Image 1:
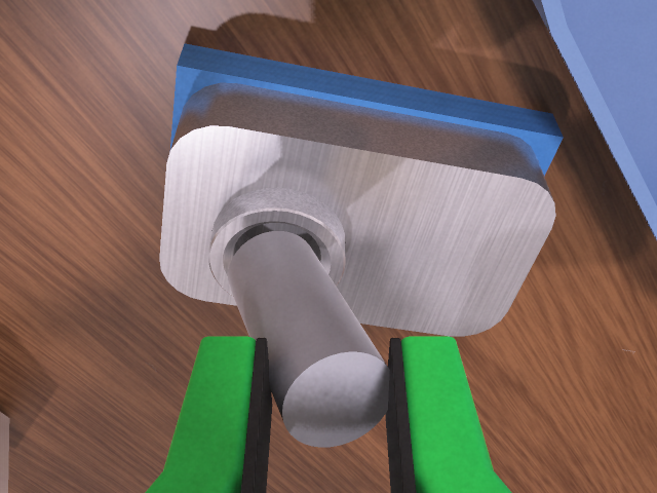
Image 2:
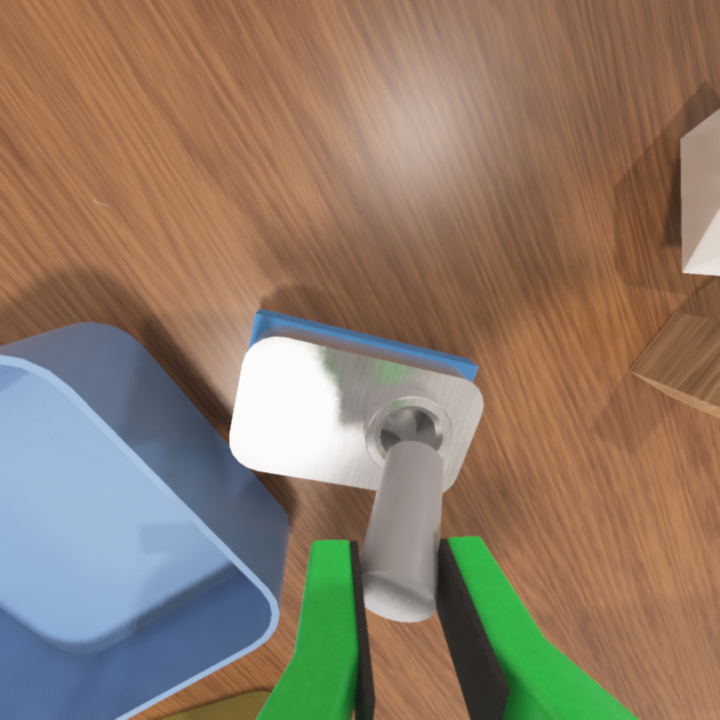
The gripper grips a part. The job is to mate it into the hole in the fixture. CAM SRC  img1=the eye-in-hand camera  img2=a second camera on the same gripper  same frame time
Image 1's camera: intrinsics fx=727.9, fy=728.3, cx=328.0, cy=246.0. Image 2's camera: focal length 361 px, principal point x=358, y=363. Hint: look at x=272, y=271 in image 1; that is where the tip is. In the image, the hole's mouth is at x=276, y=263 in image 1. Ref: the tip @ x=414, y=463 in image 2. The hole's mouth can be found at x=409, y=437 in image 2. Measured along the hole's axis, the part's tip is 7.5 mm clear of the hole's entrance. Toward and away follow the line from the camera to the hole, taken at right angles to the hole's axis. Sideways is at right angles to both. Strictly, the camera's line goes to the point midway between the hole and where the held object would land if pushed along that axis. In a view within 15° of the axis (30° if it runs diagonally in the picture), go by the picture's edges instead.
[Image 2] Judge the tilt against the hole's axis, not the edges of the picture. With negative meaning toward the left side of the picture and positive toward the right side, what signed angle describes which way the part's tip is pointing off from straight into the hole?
+22°

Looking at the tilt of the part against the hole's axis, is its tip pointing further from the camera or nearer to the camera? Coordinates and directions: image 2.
nearer

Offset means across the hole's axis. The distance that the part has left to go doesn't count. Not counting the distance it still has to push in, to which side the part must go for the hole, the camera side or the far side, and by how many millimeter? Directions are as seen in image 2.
To the camera side, 4.2 mm.

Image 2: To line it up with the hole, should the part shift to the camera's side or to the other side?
the camera's side
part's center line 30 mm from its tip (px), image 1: x=319, y=362
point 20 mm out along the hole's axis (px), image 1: x=271, y=335
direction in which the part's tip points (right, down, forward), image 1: [-0.31, -0.45, 0.83]
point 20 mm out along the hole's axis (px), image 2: x=426, y=475
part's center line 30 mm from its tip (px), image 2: x=400, y=554
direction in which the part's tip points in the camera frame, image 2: [0.24, -0.47, 0.85]
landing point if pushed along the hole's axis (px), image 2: x=408, y=450
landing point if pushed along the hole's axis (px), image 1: x=274, y=246
